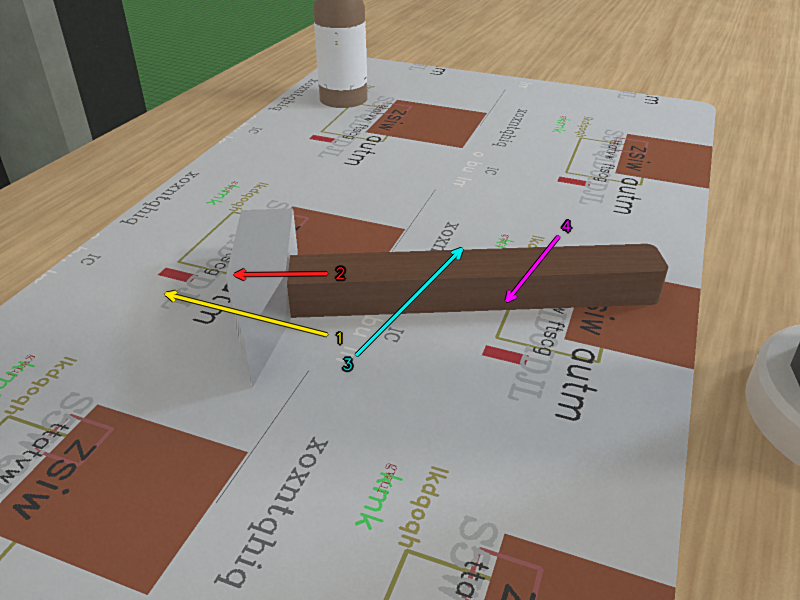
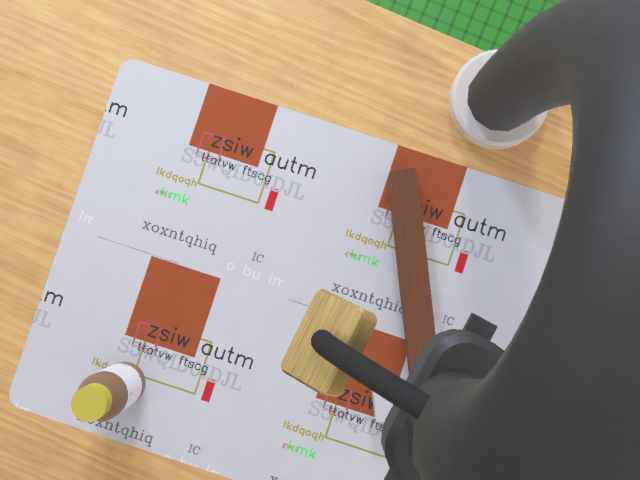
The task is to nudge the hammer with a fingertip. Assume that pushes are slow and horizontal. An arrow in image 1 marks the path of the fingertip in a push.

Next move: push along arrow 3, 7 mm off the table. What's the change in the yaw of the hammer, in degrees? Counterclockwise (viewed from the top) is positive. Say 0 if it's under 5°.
30

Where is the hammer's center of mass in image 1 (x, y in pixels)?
(284, 277)
